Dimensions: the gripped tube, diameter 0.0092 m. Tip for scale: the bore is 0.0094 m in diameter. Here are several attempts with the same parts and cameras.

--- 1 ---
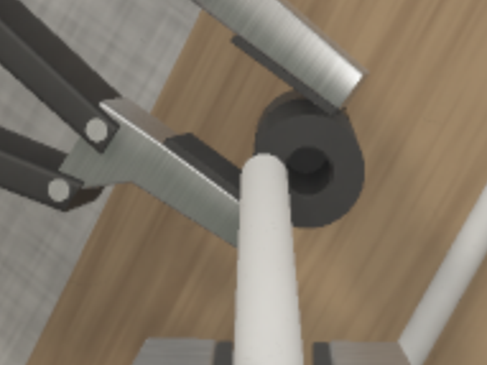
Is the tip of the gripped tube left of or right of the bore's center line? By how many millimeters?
left, 9 mm
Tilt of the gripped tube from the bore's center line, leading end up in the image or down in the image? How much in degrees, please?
up, 4.1°
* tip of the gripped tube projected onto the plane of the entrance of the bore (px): [264, 174]
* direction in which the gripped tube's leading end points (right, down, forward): [0.00, -0.43, 0.90]

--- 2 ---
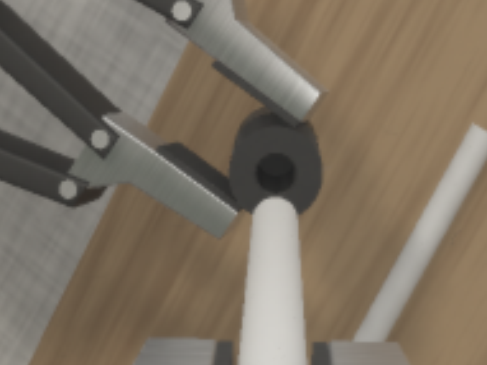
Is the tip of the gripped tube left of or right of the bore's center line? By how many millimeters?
0 mm
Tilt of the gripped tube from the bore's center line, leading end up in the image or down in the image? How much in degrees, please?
0.0°
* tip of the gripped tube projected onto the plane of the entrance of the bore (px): [275, 174]
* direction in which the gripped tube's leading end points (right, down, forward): [0.02, -0.35, 0.94]

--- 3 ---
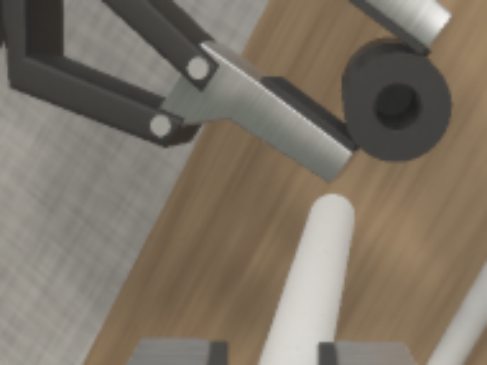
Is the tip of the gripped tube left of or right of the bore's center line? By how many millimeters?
left, 14 mm
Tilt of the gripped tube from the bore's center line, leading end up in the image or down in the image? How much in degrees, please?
up, 0.3°
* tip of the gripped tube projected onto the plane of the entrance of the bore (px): [331, 195]
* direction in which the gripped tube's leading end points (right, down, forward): [0.11, -0.36, 0.93]

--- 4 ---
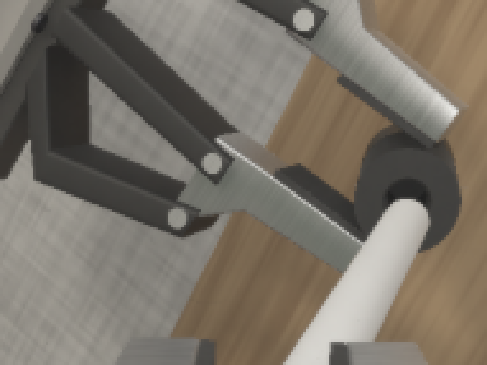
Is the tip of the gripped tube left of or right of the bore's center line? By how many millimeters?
0 mm
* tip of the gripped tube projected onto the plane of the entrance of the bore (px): [406, 202]
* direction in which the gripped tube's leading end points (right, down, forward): [0.23, -0.34, 0.91]

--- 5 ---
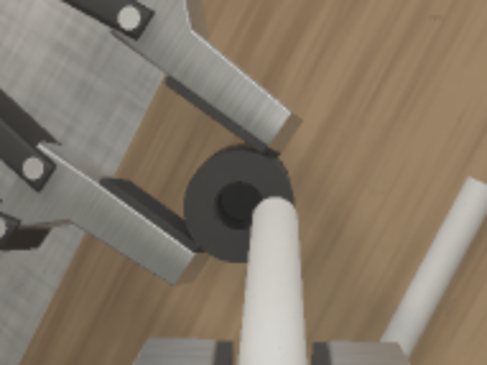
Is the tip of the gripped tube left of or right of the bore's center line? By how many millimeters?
right, 7 mm
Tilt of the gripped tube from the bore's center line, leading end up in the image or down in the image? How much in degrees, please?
up, 6.8°
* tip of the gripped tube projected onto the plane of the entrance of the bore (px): [275, 218]
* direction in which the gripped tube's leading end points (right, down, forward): [0.02, -0.35, 0.94]

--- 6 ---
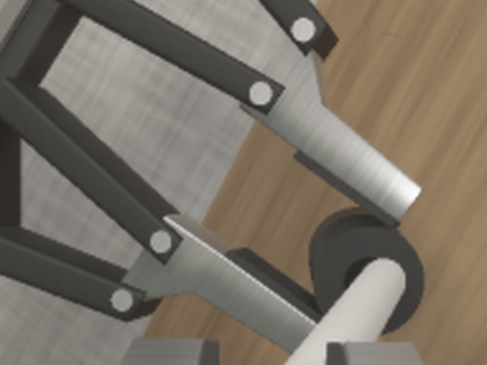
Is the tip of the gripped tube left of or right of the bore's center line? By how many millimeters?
right, 3 mm
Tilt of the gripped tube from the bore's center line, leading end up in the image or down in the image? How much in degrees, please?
down, 0.2°
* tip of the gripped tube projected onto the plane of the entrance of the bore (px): [383, 280]
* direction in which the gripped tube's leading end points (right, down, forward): [0.20, -0.24, 0.95]

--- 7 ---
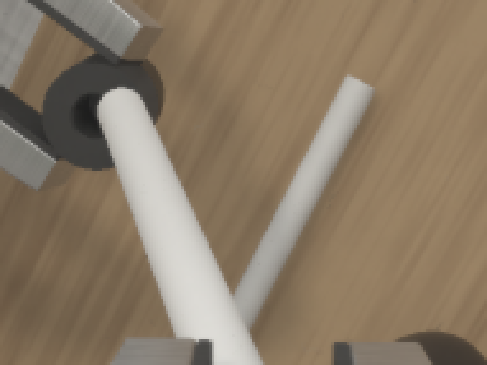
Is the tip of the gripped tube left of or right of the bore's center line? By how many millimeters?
right, 10 mm
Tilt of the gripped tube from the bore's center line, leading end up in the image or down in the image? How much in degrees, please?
up, 12.0°
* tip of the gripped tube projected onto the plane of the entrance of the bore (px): [138, 92]
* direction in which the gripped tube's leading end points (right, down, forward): [-0.23, -0.53, 0.82]

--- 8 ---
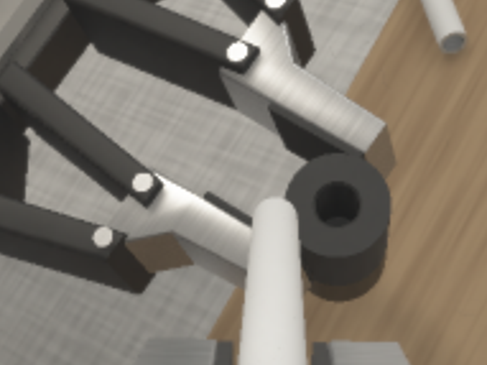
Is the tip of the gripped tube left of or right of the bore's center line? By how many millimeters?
left, 13 mm
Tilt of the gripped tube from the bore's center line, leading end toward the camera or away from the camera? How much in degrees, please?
away, 29.5°
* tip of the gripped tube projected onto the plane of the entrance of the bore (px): [278, 237]
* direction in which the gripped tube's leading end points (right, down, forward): [0.02, -0.35, 0.94]
